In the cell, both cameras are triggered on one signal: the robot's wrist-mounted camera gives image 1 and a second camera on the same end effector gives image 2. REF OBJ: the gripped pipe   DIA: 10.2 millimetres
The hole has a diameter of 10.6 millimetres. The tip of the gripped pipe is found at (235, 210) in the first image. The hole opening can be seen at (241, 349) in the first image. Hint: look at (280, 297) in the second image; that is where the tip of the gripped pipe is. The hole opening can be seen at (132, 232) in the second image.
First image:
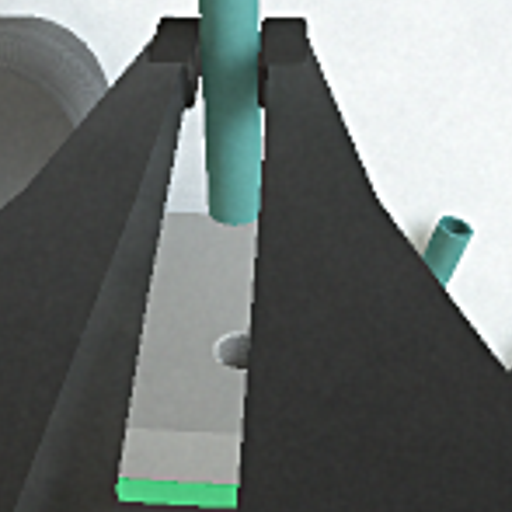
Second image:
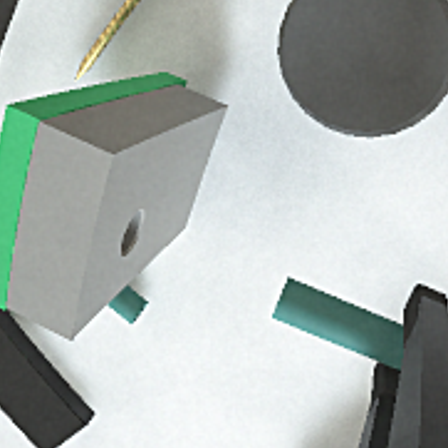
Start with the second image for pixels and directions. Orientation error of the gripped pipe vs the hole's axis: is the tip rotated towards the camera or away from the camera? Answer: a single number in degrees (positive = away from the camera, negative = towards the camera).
0
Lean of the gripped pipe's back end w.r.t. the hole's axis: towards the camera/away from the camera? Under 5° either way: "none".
none
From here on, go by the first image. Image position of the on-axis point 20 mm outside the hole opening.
(238, 280)
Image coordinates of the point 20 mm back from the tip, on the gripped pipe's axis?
(232, 119)
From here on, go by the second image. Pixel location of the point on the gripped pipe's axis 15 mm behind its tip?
(340, 322)
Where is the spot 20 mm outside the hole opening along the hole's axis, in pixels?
(208, 267)
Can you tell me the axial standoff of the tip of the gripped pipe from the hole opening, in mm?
38
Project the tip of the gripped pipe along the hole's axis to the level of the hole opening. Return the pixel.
(133, 232)
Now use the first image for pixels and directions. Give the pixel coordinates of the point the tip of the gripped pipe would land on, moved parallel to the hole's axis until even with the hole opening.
(240, 349)
